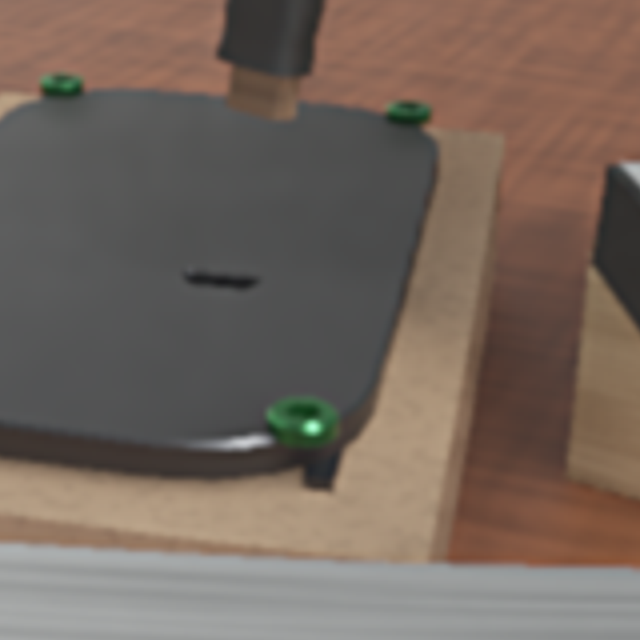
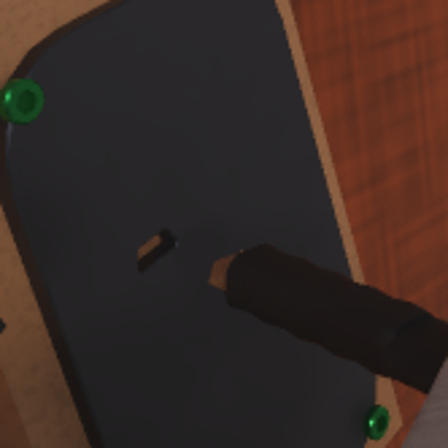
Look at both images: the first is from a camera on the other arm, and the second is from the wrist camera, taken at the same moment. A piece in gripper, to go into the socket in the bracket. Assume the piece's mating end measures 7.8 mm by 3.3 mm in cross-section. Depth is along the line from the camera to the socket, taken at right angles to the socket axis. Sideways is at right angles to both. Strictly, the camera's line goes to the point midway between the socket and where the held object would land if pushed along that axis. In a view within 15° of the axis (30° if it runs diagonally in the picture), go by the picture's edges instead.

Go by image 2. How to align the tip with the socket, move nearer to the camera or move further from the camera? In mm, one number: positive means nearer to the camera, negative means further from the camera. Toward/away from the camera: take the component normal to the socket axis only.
-4
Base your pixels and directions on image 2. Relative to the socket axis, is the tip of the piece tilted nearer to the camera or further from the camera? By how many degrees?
Further, 2 deg
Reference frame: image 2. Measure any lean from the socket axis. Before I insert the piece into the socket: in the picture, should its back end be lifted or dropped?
Lifted
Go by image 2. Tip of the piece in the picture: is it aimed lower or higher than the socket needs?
higher
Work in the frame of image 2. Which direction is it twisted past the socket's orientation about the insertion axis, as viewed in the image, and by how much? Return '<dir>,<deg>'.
clockwise,16
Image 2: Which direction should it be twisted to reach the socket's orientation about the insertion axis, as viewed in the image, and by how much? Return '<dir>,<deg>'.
counterclockwise,16
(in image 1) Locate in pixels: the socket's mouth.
[220, 279]
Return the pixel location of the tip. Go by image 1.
[255, 112]
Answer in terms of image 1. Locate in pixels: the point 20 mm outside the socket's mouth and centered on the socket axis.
[225, 104]
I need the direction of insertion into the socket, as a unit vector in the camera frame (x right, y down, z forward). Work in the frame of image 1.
[-0.01, 0.96, 0.28]
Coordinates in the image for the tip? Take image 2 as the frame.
[228, 265]
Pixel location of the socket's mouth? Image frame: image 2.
[156, 249]
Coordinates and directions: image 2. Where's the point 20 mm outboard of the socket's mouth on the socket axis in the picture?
[247, 265]
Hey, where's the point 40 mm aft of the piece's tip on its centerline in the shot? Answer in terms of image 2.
[431, 354]
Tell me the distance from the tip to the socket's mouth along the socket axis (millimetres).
20 mm
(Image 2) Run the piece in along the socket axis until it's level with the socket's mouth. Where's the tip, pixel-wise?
[135, 248]
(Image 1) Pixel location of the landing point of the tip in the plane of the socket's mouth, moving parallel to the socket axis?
[249, 291]
